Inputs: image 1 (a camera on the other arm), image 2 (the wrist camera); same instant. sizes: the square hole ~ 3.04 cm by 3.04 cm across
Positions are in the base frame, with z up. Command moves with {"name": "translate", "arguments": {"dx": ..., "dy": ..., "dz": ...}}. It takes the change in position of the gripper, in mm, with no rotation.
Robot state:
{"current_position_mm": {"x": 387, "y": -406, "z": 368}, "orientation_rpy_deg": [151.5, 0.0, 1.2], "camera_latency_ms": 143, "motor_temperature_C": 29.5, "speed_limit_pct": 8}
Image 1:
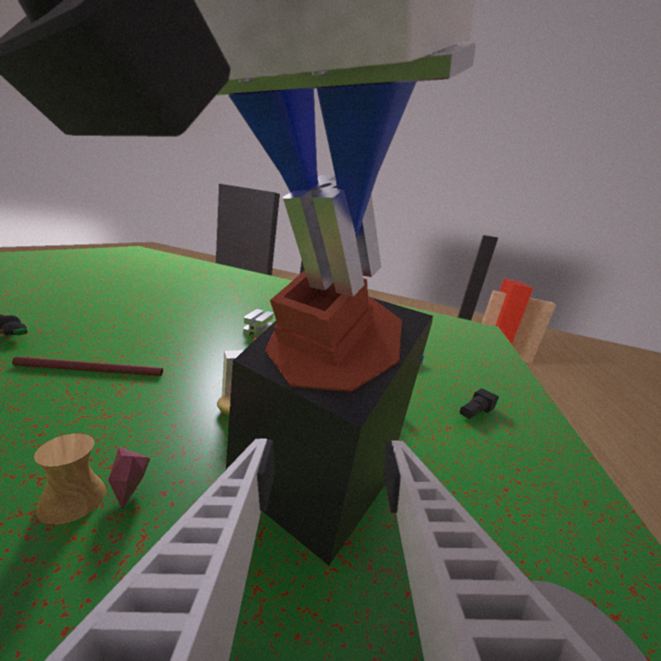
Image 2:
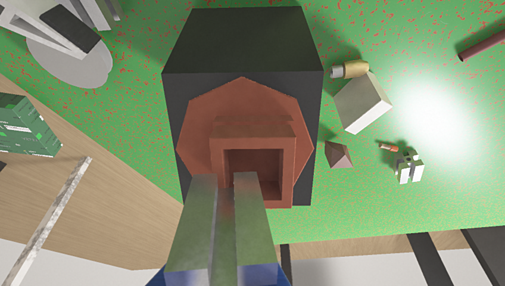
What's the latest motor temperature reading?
29.5 C

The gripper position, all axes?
{"x": 387, "y": -406, "z": 368}
